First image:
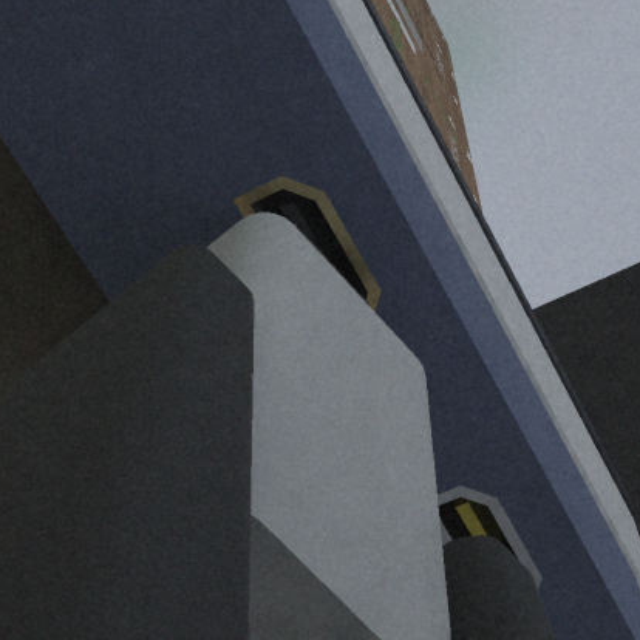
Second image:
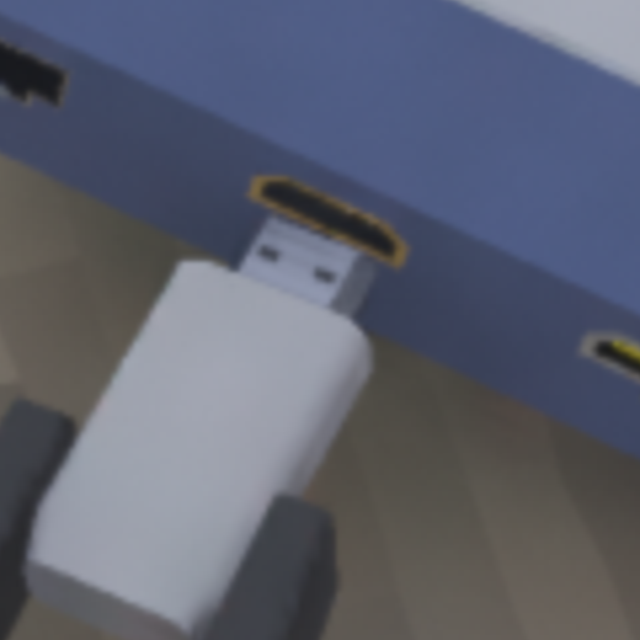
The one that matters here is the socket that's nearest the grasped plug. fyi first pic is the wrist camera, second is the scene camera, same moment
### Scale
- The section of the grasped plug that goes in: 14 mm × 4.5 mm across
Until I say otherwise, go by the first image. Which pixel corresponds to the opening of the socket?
(316, 259)
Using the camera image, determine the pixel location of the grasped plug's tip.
(313, 278)
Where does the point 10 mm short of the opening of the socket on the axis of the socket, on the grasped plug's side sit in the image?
(314, 313)
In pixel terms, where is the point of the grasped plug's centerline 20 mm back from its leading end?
(303, 395)
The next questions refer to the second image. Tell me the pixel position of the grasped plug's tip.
(316, 244)
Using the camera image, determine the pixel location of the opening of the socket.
(330, 215)
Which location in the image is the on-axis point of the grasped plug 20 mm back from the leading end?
(228, 399)
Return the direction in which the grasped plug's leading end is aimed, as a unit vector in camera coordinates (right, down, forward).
[0.51, -0.71, 0.49]
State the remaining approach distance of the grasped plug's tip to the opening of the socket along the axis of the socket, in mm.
3.5 mm
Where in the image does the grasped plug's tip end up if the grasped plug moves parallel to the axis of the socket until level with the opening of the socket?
(329, 217)
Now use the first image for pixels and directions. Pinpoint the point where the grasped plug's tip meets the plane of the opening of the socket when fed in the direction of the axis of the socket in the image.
(313, 260)
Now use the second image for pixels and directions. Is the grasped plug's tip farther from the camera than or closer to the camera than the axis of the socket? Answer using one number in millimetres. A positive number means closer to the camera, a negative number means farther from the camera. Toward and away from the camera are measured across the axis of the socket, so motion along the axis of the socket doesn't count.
-0.3
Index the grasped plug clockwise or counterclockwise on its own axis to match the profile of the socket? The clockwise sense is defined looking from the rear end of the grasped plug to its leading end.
clockwise
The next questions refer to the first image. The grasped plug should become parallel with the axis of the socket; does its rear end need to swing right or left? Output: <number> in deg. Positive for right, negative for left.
+1
